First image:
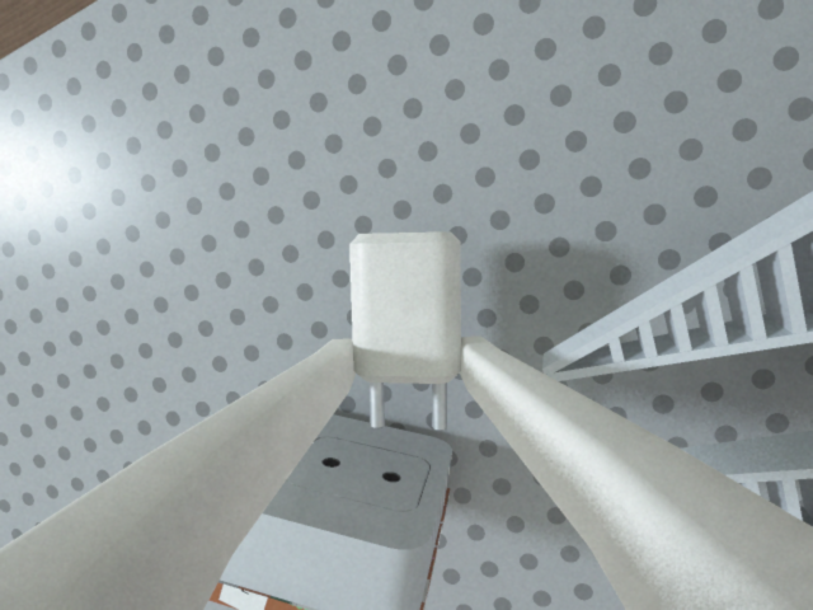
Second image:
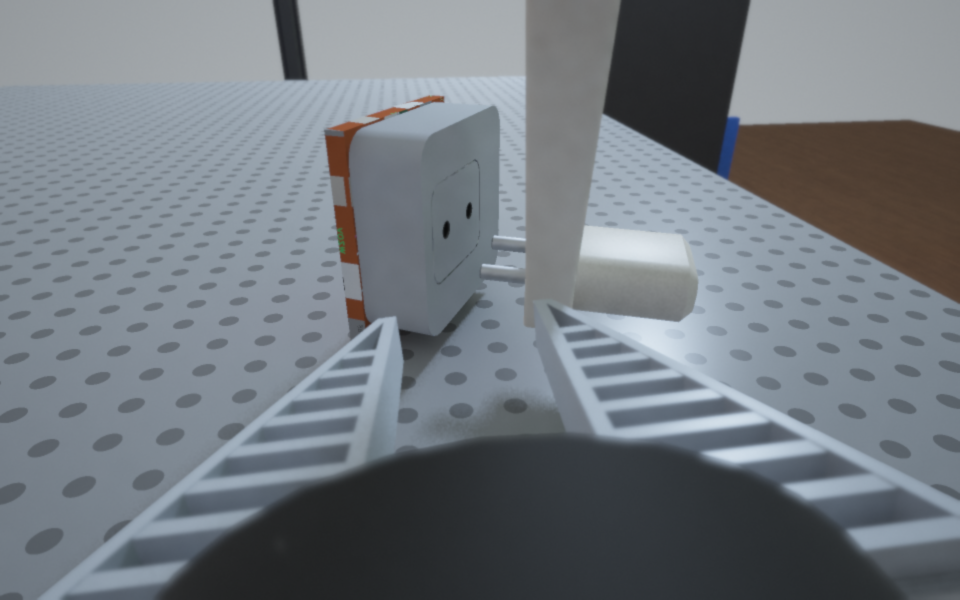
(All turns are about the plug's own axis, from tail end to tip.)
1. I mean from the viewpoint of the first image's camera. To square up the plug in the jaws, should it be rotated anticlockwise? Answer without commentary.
Yes
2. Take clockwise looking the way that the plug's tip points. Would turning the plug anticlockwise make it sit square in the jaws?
Yes
